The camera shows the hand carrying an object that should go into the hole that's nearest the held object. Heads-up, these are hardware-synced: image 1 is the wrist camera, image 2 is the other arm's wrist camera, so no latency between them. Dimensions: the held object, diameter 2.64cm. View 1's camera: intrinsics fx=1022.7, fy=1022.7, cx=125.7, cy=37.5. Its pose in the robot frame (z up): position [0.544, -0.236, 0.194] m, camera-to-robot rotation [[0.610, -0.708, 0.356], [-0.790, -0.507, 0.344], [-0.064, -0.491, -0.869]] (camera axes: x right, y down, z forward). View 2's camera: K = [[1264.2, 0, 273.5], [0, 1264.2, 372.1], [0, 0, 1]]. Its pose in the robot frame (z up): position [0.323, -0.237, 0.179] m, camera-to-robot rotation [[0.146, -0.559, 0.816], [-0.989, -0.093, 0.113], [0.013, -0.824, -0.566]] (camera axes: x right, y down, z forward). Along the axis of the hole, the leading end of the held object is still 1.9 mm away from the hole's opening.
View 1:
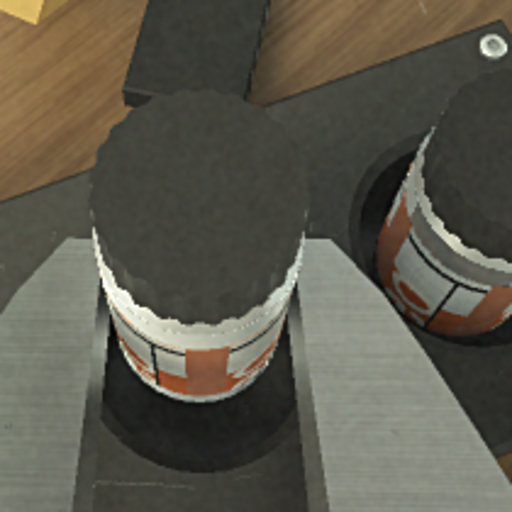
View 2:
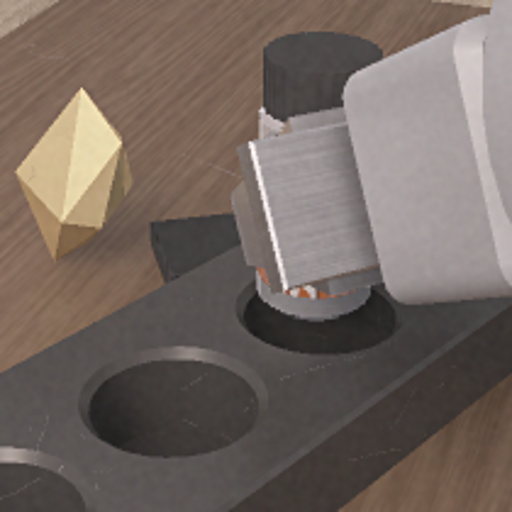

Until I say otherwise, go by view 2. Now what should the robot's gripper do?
It's lined up and straight, so push it straight in.
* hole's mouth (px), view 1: x=199, y=341
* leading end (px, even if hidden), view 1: x=197, y=319
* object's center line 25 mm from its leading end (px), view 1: x=197, y=275
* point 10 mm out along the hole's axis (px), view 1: x=198, y=326
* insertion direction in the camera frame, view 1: [0.06, 0.49, 0.87]
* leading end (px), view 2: x=313, y=295
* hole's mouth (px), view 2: x=320, y=307
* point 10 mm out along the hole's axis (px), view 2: x=321, y=270
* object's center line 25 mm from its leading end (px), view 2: x=317, y=199
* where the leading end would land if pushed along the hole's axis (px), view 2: x=313, y=301
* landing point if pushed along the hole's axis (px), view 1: x=197, y=322
